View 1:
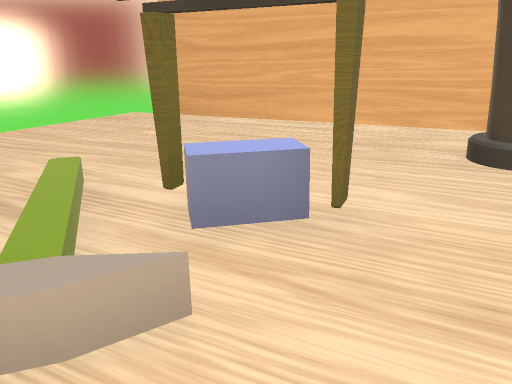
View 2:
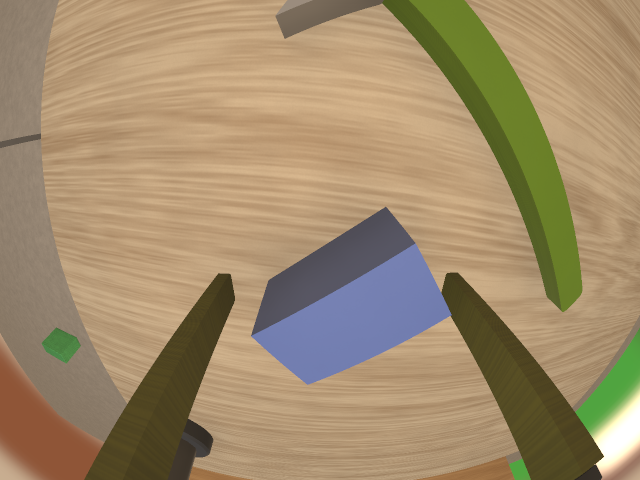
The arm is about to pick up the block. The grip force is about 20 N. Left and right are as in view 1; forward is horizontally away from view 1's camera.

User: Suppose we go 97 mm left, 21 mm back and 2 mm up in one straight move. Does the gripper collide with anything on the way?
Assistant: Yes
